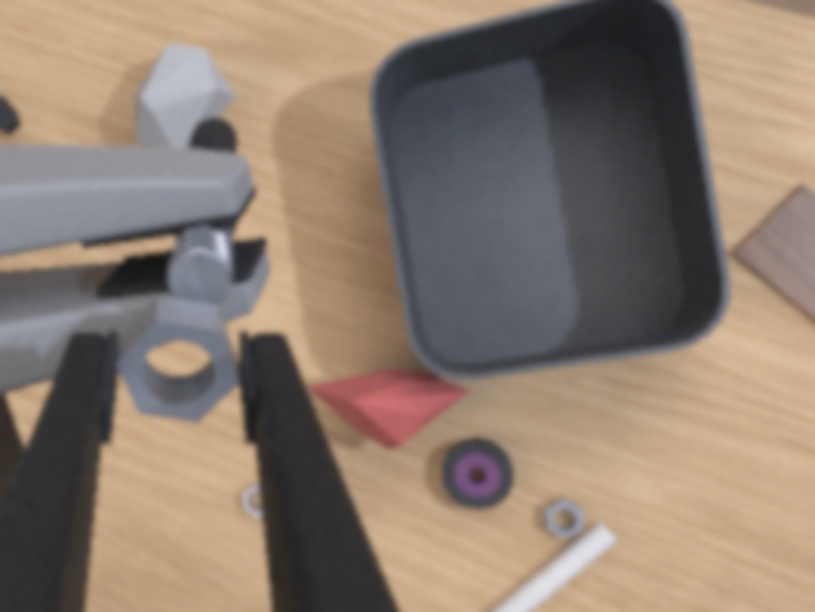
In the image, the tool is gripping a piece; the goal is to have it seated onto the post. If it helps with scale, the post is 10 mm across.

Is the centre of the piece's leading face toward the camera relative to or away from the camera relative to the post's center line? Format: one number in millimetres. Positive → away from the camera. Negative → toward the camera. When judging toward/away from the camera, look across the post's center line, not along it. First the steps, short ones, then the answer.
Leading end at [178, 345], post at [199, 281]
Gap along the axis ≈ 1.5 mm
Pushed straight on, it lands at [178, 341]
Its miss has a component of 62.8 px away from the camera
Scale that way ≈ 6.07 px/mm
Offset = 62.8 / 6.07 = 10.3 mm
So: 10.3
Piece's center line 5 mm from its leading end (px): [178, 361]
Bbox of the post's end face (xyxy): [168, 250, 231, 310]
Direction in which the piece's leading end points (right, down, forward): [0.00, -0.49, 0.87]
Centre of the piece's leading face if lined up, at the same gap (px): [199, 284]
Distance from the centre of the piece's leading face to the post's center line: 10.6 mm
